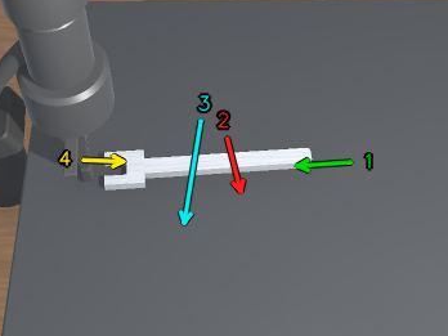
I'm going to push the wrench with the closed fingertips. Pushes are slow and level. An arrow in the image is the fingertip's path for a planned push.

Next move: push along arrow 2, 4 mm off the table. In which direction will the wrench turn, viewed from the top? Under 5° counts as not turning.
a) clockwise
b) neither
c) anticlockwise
a
